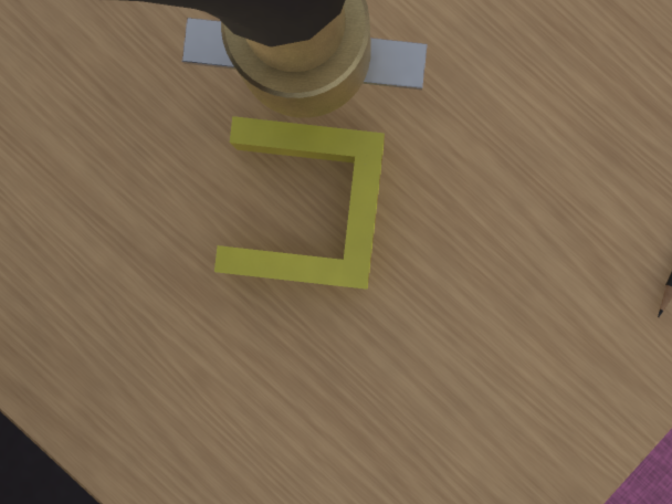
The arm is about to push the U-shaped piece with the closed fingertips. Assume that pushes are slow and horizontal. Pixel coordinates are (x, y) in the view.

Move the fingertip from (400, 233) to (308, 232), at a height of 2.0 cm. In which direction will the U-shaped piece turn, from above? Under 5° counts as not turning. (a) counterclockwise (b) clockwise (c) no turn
b

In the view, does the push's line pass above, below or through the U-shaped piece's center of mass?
Below it

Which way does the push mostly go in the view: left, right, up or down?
left
